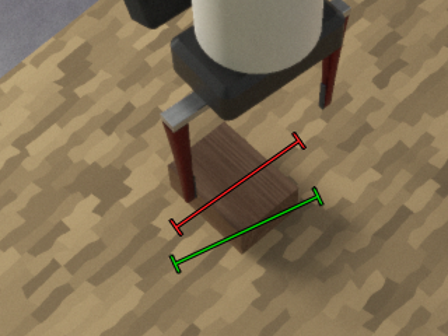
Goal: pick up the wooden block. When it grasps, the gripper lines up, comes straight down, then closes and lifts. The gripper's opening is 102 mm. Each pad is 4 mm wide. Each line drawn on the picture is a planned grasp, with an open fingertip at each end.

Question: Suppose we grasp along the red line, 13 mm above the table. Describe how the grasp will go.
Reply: It's held firmly, and lifts cleanly.
